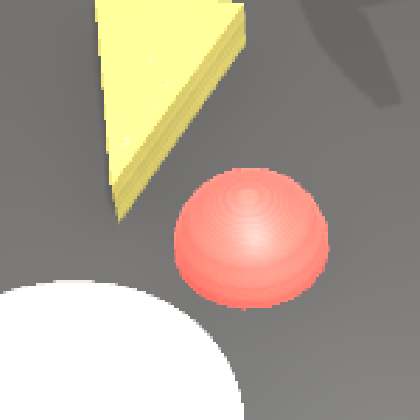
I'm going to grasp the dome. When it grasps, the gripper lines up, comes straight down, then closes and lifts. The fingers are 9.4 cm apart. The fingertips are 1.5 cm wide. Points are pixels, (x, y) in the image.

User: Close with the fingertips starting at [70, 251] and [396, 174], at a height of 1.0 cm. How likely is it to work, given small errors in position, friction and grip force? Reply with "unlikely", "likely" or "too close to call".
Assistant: too close to call
